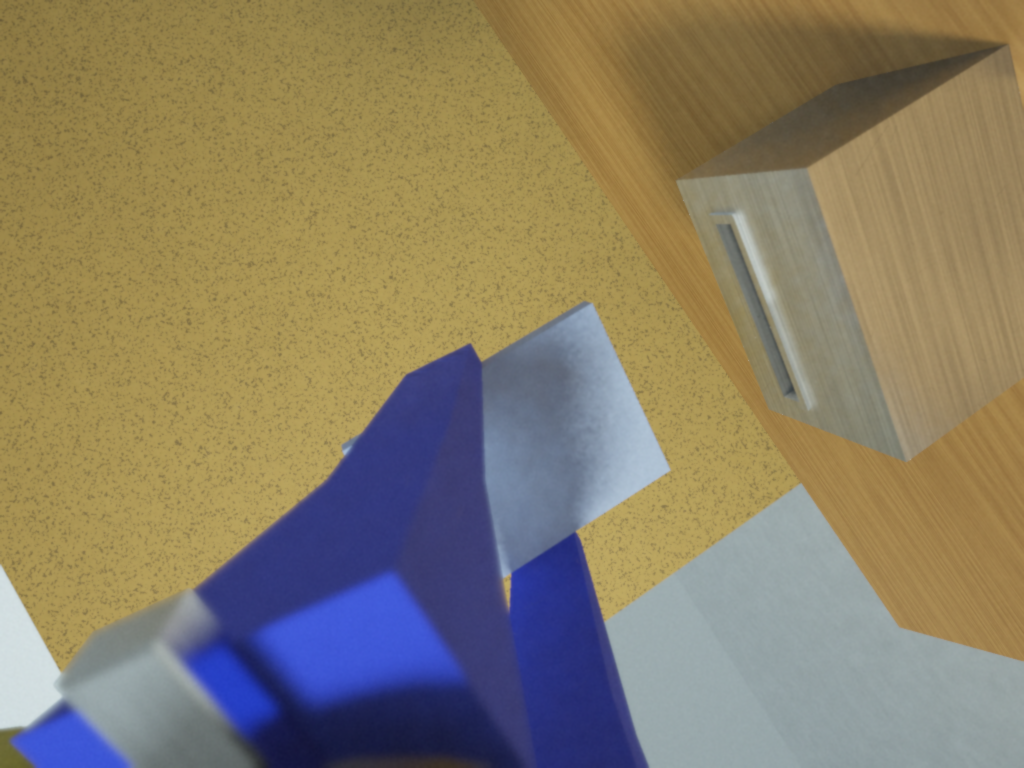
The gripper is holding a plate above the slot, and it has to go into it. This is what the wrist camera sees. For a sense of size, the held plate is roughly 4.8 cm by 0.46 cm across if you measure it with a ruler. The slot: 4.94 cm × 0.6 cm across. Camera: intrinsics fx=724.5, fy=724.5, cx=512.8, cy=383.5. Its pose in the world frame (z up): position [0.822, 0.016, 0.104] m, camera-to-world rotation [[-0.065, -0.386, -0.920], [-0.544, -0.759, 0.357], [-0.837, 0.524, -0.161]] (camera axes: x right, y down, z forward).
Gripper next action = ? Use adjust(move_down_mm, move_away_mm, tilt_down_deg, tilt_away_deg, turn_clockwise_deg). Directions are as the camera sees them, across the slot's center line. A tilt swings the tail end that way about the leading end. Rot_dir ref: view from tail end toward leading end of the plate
adjust(2.4, -5.0, 1, -1, 0)
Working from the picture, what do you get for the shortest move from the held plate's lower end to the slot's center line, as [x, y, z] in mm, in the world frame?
[4.2, -3.6, 0.0]
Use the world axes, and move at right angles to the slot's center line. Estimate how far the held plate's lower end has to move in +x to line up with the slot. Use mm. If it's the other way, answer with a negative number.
4.2
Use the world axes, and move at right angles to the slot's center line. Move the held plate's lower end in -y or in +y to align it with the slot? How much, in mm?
3.6 mm -y
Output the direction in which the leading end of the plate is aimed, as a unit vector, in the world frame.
[0.01, -0.02, -1.00]
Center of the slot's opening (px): [758, 315]
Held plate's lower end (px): [629, 388]
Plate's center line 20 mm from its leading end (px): [559, 431]
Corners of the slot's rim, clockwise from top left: [715, 223], [730, 224], [799, 402], [783, 396]
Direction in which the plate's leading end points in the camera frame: [0.85, -0.51, 0.14]
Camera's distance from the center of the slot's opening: 18.5 cm
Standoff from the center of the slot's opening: 35.4 mm
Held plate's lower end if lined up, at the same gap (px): [640, 393]
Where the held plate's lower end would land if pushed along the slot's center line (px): [745, 313]
